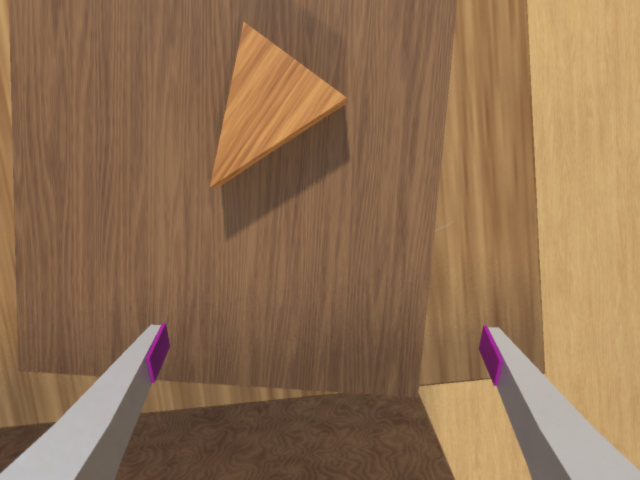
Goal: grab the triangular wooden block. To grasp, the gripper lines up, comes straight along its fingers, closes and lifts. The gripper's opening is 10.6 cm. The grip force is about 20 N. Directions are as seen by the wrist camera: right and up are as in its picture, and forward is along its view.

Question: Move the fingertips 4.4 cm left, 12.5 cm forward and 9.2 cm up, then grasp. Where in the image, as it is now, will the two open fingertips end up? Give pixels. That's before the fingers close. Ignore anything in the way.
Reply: [161, 140] and [338, 141]

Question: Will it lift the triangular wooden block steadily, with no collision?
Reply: Yes.

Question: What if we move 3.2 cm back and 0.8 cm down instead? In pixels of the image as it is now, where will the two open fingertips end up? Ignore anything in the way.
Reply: [131, 386] and [519, 389]

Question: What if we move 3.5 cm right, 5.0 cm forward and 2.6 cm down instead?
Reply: [282, 370] and [522, 372]

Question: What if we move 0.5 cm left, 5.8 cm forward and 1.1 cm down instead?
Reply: [197, 333] and [428, 335]

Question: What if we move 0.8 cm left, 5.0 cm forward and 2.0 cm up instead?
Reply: [186, 267] and [425, 269]

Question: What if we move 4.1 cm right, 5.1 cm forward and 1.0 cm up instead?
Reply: [295, 289] and [534, 291]

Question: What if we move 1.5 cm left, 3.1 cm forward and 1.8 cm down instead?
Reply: [155, 363] and [417, 365]

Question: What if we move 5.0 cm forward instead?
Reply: [203, 312] and [442, 314]
